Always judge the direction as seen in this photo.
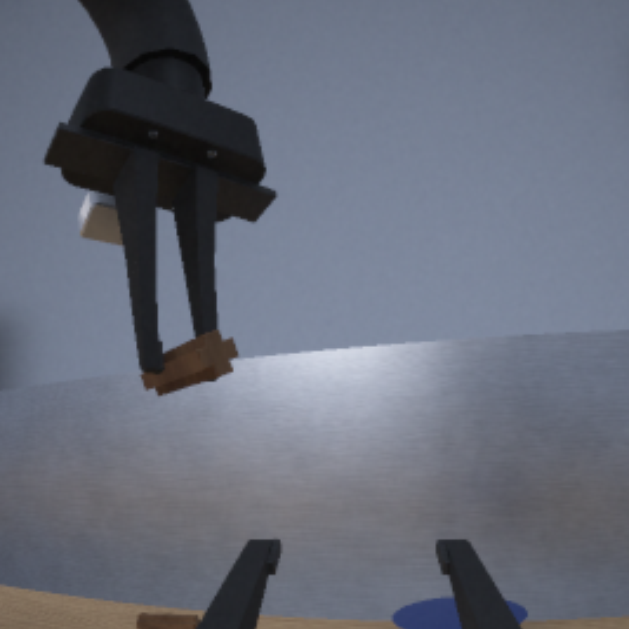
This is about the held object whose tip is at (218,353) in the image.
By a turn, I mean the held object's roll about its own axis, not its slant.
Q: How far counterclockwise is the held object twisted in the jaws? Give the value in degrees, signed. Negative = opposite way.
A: 26

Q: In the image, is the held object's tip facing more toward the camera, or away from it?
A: Toward
